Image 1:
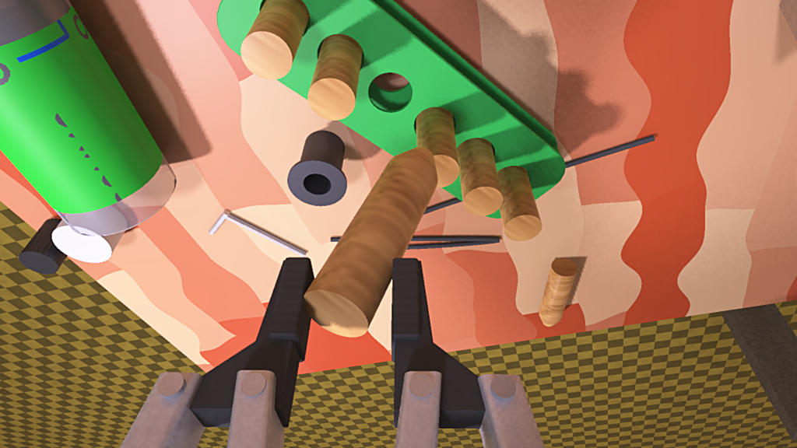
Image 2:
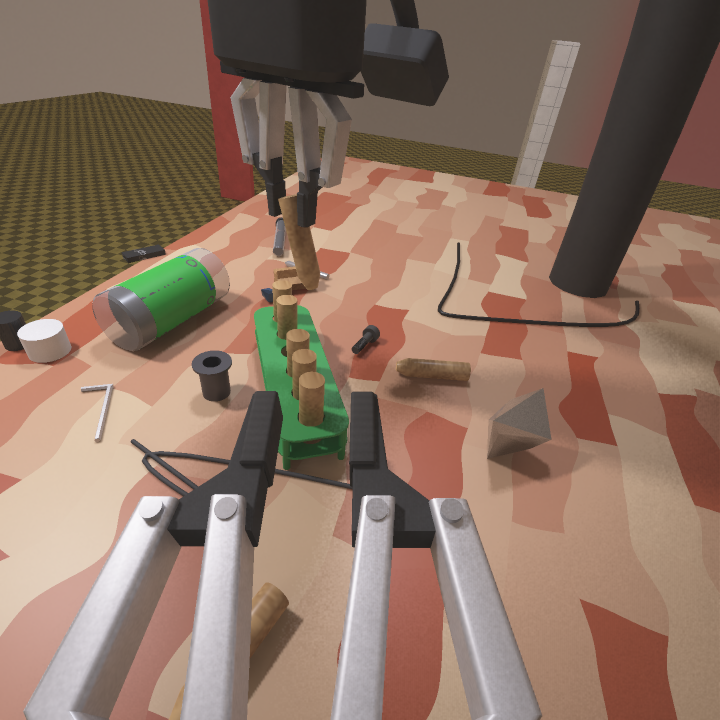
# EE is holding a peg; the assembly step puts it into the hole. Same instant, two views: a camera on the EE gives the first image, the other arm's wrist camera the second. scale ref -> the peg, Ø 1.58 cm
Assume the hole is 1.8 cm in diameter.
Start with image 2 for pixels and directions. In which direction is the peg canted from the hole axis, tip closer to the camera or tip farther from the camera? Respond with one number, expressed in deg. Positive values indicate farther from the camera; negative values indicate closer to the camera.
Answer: -13.6

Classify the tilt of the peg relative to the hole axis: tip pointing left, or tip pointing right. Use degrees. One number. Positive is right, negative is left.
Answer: 14.0

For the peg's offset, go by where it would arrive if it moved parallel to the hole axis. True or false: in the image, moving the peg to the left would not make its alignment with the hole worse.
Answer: True

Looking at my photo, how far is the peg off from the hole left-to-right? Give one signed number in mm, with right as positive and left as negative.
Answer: +14.4 mm
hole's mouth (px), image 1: (390, 93)
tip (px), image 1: (422, 157)
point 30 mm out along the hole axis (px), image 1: (388, 135)
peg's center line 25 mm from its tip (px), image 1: (393, 209)
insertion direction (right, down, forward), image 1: [0.01, -0.70, 0.71]
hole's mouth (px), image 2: (292, 350)
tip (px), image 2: (312, 288)
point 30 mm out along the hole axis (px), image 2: (292, 318)
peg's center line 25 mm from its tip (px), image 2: (303, 252)
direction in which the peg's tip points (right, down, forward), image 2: [0.19, 0.88, 0.43]
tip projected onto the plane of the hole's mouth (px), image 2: (311, 351)
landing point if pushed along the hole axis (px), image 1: (418, 71)
